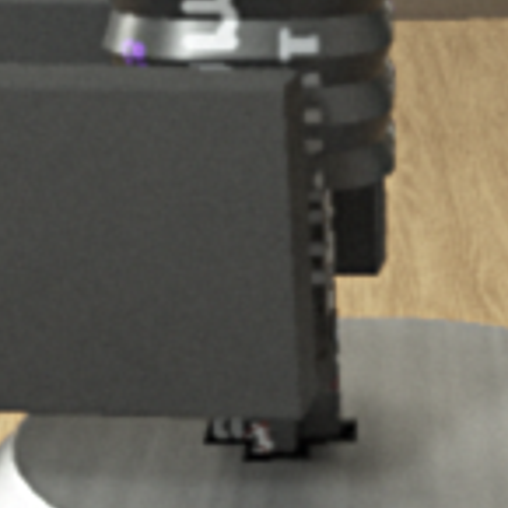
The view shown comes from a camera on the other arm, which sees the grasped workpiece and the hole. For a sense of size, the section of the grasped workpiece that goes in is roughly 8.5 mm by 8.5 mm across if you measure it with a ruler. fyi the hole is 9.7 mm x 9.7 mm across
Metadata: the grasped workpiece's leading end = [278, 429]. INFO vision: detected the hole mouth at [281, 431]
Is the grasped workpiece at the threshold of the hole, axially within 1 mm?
Yes

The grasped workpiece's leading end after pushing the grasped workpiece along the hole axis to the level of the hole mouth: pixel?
[278, 431]

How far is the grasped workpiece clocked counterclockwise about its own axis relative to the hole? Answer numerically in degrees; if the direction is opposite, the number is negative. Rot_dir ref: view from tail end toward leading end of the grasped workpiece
0

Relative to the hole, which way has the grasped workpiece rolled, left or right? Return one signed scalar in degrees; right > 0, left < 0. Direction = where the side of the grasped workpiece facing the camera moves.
0

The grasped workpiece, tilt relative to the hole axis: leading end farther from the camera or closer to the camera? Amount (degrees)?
0°

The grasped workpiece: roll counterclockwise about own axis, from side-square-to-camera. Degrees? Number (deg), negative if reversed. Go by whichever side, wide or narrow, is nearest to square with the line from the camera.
-5

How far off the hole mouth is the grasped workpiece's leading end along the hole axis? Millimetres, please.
0.2 mm

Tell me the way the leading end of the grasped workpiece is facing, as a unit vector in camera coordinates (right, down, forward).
[0.00, 0.88, 0.47]

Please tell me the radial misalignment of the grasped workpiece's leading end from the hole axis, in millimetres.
0.2 mm

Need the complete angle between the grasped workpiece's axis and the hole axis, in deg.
0°
